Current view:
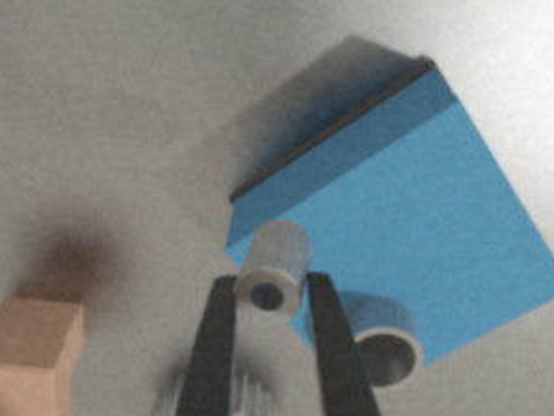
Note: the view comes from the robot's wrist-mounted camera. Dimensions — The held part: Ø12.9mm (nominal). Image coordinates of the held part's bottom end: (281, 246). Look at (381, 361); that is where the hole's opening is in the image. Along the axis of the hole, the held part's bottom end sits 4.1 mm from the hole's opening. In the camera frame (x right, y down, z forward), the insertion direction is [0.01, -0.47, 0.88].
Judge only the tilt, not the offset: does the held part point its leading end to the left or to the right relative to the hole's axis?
right

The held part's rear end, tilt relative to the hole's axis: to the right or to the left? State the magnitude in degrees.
7 degrees left

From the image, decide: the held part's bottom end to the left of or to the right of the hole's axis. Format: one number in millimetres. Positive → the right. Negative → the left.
-20

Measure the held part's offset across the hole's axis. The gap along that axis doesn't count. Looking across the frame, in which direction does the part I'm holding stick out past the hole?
To the left.

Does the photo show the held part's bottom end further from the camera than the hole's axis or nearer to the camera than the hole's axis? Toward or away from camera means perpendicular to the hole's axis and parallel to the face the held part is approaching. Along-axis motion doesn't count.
nearer

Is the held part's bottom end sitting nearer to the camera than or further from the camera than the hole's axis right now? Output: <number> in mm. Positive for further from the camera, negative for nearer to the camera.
-37

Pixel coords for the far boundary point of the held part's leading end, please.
(285, 272)

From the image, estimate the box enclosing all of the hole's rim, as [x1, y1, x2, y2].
[346, 333, 415, 387]

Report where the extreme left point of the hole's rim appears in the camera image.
(346, 364)

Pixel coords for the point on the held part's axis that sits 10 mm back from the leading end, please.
(274, 272)

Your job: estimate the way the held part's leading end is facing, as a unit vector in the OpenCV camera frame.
[0.14, -0.47, 0.87]

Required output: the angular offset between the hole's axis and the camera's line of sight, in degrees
41

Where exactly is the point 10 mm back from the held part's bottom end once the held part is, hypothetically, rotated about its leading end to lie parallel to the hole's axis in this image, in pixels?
(280, 272)

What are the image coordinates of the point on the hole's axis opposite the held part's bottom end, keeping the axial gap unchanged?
(383, 372)

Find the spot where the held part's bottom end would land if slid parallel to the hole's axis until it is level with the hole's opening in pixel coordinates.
(281, 237)
